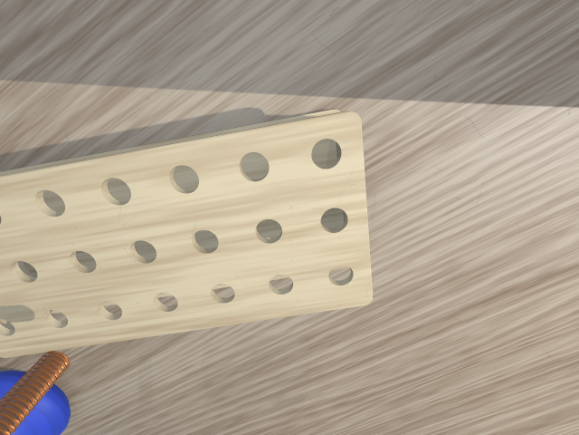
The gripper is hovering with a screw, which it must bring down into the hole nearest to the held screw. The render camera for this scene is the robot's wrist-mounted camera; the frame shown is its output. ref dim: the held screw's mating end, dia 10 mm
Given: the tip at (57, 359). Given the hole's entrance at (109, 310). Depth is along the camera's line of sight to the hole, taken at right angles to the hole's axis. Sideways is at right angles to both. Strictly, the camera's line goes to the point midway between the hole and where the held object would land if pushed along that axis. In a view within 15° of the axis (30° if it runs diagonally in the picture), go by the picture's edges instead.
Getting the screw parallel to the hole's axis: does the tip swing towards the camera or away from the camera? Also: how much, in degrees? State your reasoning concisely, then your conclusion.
Tip at (57, 359)
20 mm back along its center line: (7, 414)
If it were straight, that would be at (7, 414)
The difference has a component of 0.0 px towards the camera
At about 1.96 px/mm, that's 0.0 / 1.96 = 0.0 mm
Its tail end leans asin(0.0 / 20) = 0° that way
Answer: 0°
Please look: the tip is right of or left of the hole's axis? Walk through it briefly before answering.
Tip at (57, 359), hole at (109, 310)
Gap along the axis ≈ 28.4 mm
Pushed straight in, it lands at (103, 307)
Its miss has a component of 7.1 px left
Scale that way ≈ 2.19 px/mm
Offset = 7.1 / 2.19 = 3.2 mm
Answer: Left
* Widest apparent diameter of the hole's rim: 25 px
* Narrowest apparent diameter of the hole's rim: 17 px
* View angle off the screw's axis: 59°
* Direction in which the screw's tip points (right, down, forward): [-0.01, -0.39, 0.92]
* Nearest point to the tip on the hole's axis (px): (65, 363)
